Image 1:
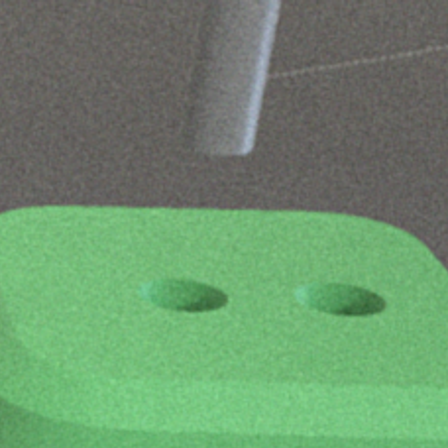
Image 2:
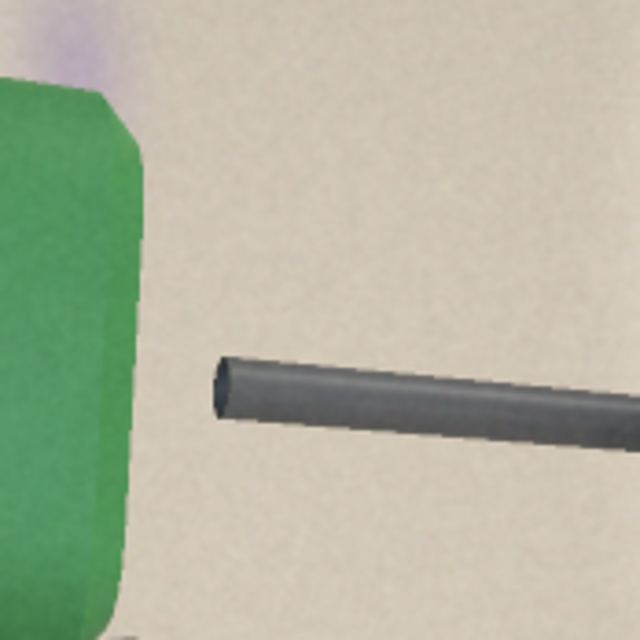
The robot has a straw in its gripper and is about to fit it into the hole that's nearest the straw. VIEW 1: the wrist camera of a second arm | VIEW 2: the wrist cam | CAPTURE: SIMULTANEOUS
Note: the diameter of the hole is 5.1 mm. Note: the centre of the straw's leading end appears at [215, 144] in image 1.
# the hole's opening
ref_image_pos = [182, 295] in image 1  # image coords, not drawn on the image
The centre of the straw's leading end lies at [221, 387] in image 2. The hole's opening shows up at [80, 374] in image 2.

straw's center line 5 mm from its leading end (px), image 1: [231, 55]
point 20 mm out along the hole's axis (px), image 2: [377, 401]
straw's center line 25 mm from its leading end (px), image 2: [566, 417]
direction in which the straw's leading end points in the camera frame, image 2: [-0.95, -0.05, -0.31]
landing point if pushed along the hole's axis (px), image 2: [81, 375]
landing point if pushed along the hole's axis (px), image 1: [188, 295]

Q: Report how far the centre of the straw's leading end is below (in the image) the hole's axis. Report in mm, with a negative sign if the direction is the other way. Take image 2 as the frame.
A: 0.0

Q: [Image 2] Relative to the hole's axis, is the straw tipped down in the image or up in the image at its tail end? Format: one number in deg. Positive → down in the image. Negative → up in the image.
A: 0
